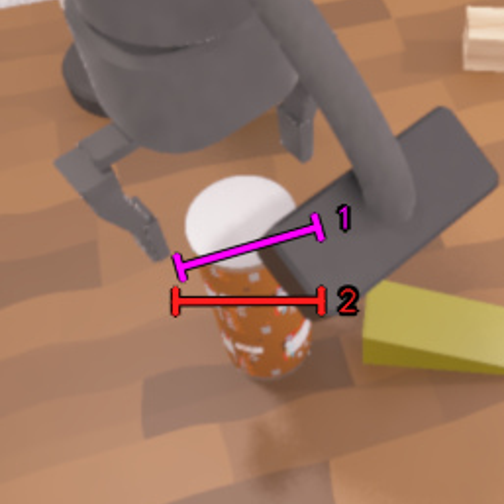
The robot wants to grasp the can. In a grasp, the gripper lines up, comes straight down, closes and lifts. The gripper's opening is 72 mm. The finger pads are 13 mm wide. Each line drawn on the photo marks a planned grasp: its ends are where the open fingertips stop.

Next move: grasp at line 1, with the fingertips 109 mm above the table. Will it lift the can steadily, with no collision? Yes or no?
Yes
